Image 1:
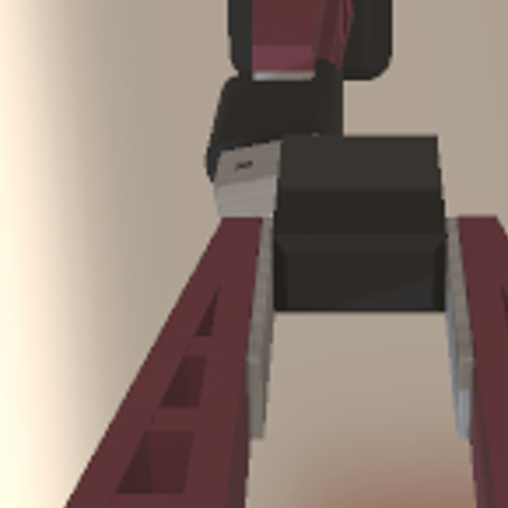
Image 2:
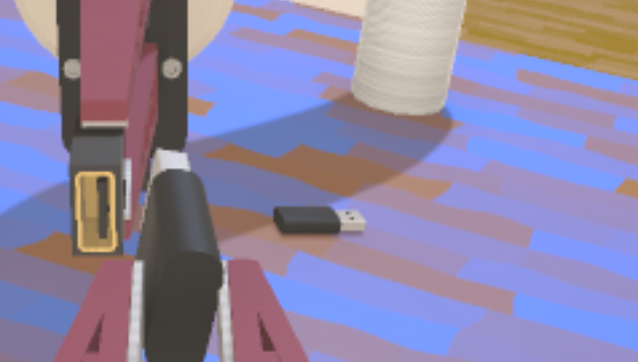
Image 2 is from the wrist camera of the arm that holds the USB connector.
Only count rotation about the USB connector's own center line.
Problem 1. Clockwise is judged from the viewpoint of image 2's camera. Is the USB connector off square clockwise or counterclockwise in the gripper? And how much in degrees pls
12° clockwise
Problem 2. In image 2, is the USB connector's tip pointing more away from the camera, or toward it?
away
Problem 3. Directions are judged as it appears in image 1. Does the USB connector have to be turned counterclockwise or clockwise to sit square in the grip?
clockwise
